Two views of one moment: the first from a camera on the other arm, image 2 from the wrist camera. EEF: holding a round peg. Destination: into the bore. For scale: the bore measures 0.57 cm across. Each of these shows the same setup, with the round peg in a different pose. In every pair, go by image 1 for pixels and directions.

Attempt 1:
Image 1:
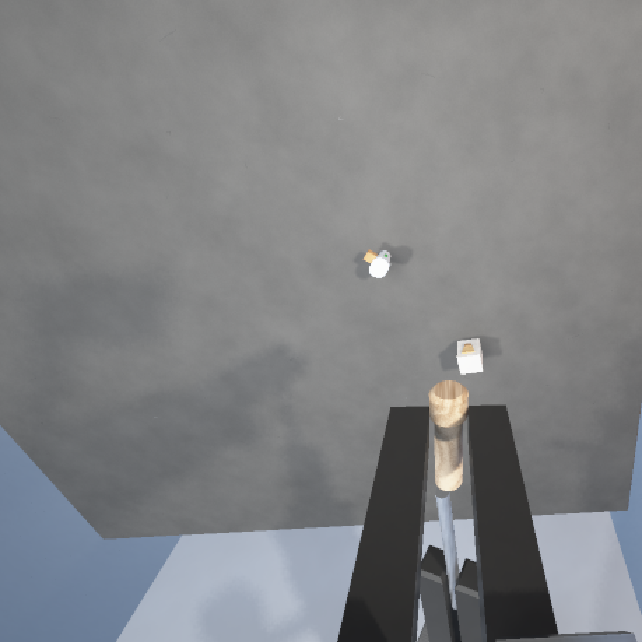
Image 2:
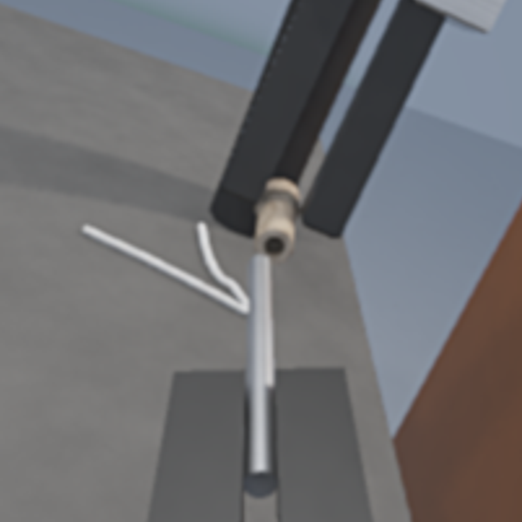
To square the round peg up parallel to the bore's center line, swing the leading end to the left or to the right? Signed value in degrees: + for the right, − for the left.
5.0
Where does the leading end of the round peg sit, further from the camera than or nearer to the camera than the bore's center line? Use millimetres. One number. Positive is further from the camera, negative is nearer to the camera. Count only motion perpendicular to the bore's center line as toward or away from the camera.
2.6
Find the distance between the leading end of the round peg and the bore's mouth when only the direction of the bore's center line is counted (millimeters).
8.7 mm

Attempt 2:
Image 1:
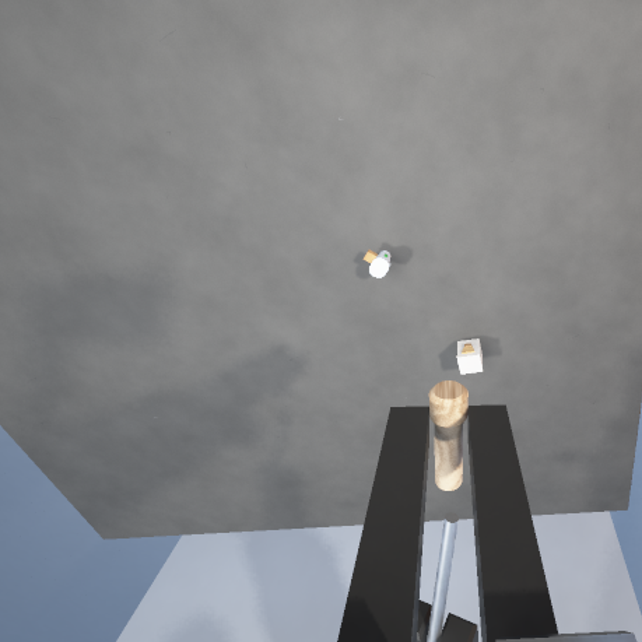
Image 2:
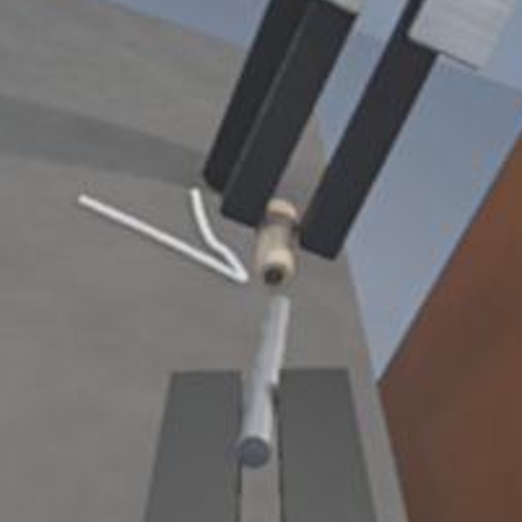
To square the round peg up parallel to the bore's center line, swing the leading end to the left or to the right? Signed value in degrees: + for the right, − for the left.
-7.5
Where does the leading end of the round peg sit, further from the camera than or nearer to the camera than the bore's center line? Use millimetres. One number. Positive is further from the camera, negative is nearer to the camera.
-1.7
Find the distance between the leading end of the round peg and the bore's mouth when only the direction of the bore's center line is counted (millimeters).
16.6 mm

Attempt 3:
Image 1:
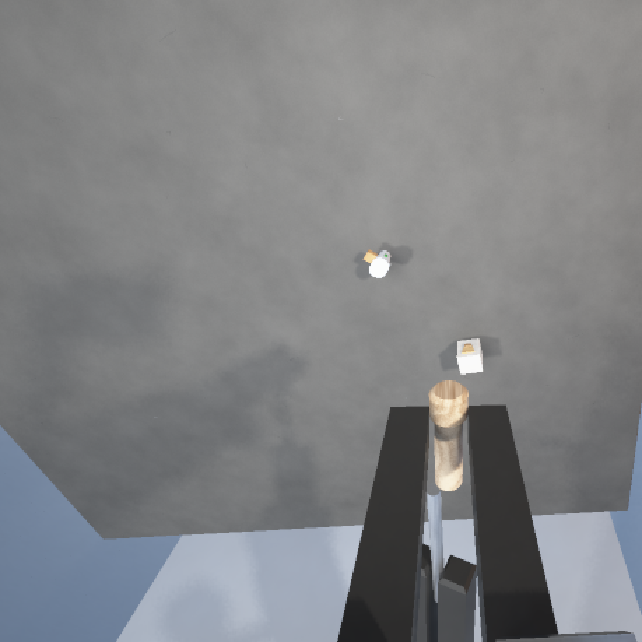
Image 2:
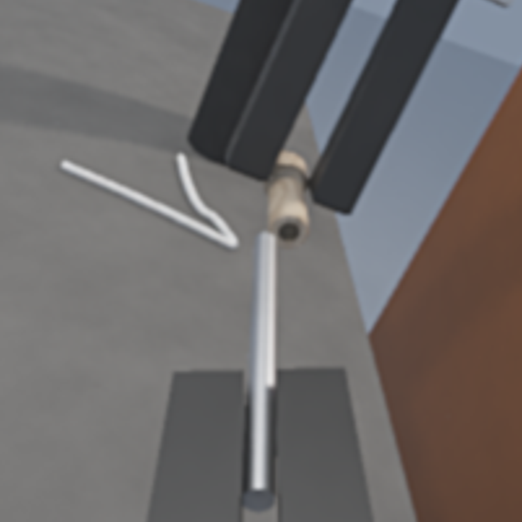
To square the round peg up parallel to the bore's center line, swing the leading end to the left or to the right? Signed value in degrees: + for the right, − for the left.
1.3
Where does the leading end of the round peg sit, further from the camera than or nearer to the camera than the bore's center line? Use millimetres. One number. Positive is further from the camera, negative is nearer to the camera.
1.9
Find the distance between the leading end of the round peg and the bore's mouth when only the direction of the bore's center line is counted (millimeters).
6.2 mm

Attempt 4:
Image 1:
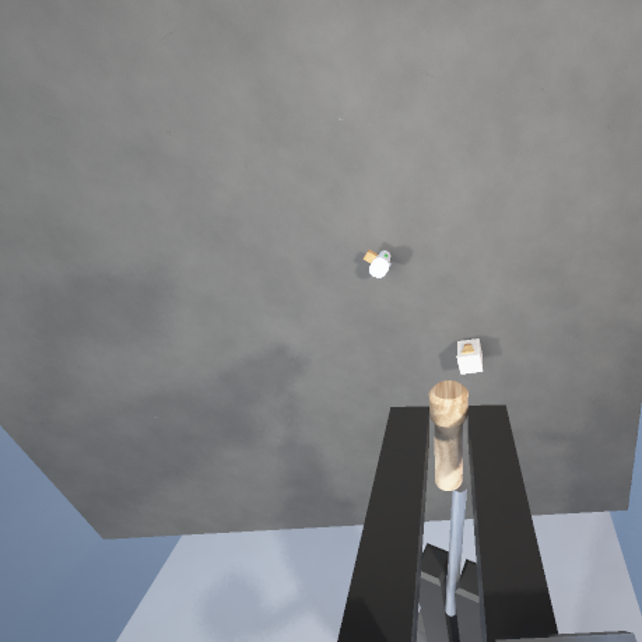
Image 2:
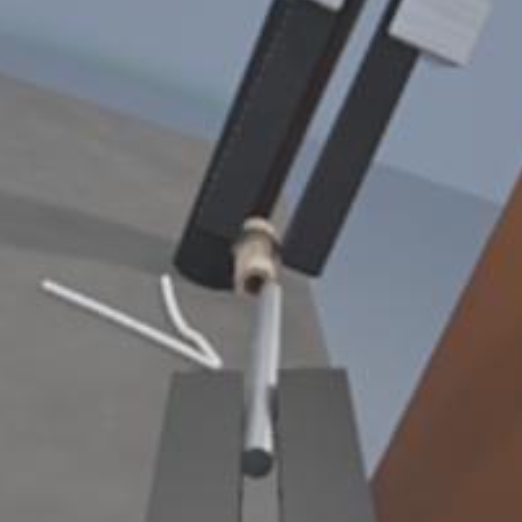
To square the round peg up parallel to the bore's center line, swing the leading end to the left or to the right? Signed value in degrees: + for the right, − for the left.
-2.5
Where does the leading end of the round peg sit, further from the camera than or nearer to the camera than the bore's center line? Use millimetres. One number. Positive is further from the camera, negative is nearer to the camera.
-0.4
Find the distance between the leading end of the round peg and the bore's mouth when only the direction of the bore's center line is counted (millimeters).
2.5 mm

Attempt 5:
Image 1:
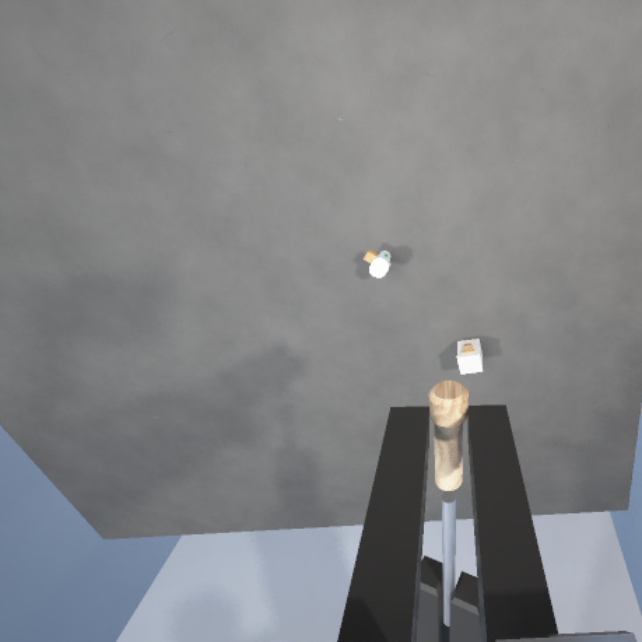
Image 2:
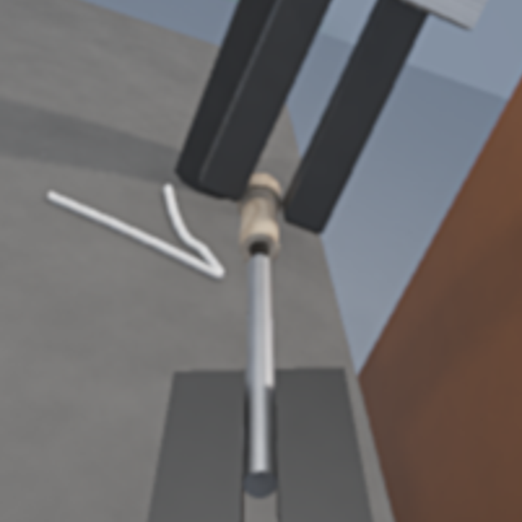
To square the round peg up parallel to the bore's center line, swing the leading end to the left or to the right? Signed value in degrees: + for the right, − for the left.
0.0
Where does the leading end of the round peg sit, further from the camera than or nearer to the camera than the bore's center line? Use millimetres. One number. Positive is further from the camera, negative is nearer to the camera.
0.0
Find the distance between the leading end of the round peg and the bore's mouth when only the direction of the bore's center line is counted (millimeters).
8.2 mm
